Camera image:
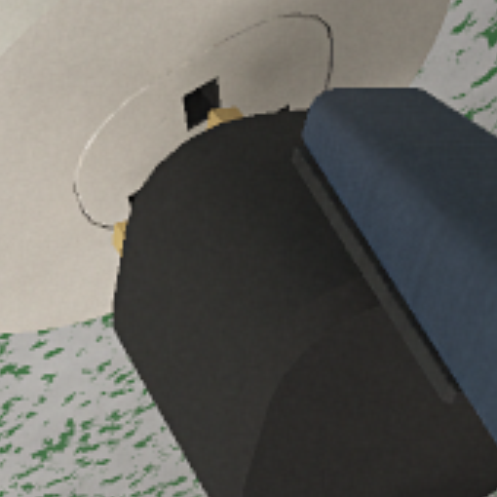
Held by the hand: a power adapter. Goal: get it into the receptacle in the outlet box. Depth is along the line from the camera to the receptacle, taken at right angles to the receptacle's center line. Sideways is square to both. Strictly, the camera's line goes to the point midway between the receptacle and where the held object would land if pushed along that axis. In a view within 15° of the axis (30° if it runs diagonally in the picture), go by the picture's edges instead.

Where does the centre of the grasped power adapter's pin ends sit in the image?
(207, 170)
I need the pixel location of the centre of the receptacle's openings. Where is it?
(205, 129)
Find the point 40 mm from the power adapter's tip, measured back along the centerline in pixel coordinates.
(364, 358)
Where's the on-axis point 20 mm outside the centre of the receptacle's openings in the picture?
(285, 224)
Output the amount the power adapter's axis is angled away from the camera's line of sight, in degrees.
46 degrees
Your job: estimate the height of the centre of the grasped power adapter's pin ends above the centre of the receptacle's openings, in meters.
0.0074 m
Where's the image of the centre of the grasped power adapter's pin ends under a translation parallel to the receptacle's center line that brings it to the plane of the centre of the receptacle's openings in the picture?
(179, 137)
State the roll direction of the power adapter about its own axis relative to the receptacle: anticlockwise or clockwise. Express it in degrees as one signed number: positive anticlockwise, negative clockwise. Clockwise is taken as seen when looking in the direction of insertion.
-25
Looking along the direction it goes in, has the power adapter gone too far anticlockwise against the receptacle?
No
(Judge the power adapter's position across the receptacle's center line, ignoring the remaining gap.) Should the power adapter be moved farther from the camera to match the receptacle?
Yes
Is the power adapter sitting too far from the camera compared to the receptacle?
No
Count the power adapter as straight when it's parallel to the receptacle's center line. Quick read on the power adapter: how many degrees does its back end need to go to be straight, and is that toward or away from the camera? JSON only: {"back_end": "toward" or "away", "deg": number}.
{"back_end": "away", "deg": 19}
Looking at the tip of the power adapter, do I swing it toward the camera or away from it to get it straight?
Toward
